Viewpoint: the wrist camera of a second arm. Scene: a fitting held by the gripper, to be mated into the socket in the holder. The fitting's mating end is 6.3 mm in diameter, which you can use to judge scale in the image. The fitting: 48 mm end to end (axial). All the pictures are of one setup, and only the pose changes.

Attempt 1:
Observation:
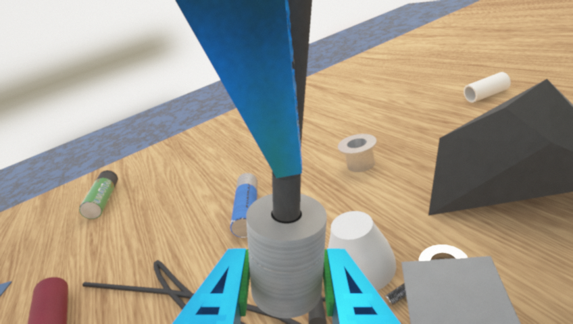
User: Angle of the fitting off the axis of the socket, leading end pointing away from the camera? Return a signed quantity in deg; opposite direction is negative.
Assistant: 0
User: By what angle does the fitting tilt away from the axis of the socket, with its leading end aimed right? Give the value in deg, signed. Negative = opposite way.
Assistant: 0
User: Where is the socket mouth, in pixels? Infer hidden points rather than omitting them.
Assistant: [286, 213]
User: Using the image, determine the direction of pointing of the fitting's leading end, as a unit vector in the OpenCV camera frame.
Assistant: [0.00, 0.88, 0.47]

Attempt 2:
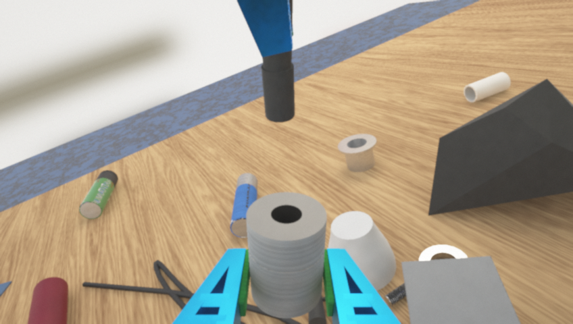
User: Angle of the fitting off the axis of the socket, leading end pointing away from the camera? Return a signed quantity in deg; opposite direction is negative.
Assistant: +9
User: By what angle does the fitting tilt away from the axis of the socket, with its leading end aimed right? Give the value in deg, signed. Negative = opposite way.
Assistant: +2
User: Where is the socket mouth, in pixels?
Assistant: [286, 213]
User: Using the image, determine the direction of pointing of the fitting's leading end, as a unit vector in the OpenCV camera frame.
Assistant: [0.04, 0.80, 0.60]

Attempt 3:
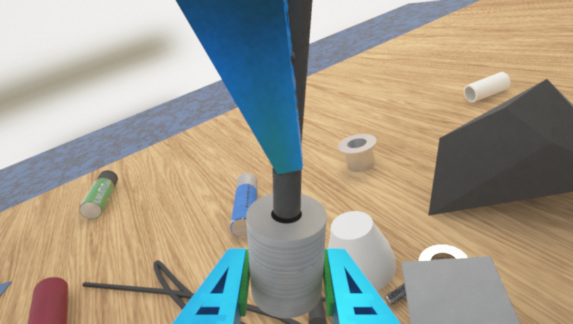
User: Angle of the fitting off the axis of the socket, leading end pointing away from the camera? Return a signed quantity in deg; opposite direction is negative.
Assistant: 0
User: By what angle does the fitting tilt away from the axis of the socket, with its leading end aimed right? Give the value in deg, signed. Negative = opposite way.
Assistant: 0
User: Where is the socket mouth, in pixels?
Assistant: [286, 213]
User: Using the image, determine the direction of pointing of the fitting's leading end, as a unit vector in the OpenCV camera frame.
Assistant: [0.00, 0.89, 0.47]

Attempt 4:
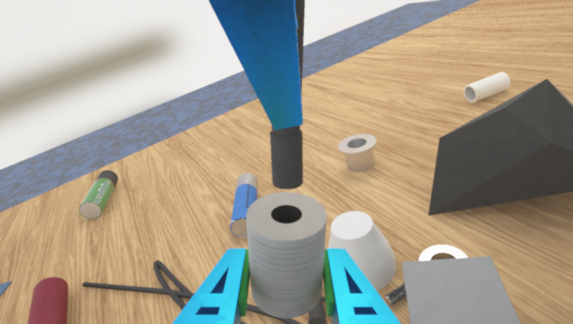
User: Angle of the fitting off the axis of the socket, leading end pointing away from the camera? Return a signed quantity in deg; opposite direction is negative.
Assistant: -7
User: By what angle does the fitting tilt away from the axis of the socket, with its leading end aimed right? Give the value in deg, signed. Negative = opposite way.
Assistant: +2
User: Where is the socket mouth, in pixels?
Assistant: [286, 213]
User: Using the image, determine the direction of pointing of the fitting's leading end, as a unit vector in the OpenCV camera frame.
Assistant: [0.03, 0.94, 0.35]

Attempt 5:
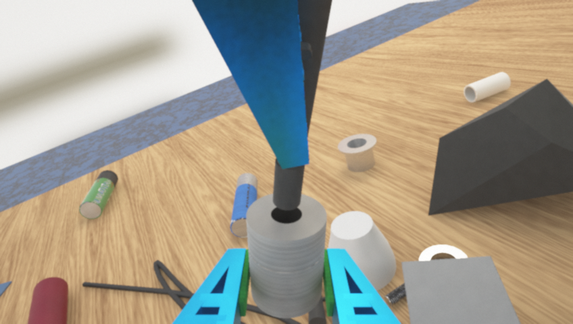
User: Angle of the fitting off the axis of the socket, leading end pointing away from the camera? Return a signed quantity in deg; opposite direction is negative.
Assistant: +5
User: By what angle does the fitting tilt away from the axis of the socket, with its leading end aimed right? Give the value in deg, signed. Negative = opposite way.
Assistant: -4
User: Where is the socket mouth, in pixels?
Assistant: [286, 213]
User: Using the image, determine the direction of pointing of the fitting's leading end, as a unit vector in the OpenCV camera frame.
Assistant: [-0.07, 0.84, 0.54]

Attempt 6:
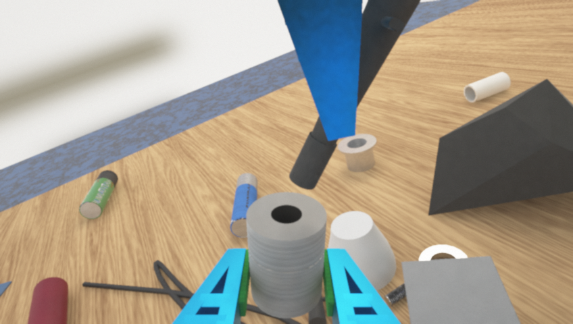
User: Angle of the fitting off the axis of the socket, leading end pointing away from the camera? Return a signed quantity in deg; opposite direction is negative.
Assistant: -4
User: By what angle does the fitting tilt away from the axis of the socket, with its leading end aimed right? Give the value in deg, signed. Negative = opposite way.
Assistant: -23
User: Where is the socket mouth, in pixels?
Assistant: [286, 213]
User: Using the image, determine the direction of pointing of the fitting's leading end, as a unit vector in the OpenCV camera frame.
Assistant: [-0.39, 0.84, 0.38]

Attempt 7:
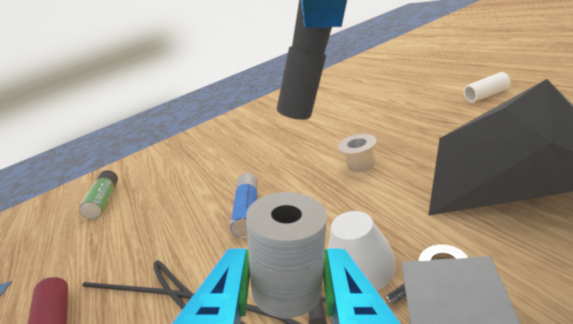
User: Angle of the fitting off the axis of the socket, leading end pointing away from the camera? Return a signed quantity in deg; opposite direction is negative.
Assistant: -2
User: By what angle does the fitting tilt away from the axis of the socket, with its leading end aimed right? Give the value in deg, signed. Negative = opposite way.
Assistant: -12
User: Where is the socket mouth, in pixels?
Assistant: [286, 213]
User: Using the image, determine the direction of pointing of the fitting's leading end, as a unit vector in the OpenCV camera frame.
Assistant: [-0.20, 0.88, 0.43]

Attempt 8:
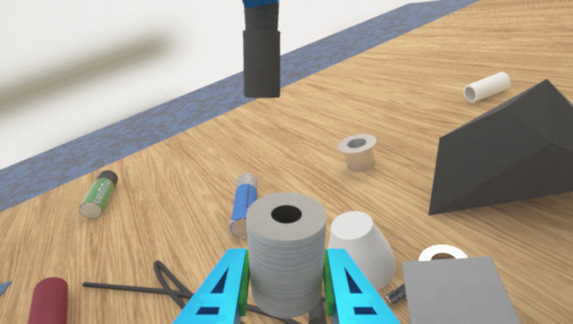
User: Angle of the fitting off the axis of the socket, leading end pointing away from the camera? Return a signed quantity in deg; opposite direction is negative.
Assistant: -15
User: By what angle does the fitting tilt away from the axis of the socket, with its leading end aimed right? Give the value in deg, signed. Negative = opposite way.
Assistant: -1
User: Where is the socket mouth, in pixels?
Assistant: [286, 213]
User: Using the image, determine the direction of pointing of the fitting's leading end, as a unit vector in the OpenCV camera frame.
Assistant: [-0.01, 0.98, 0.22]
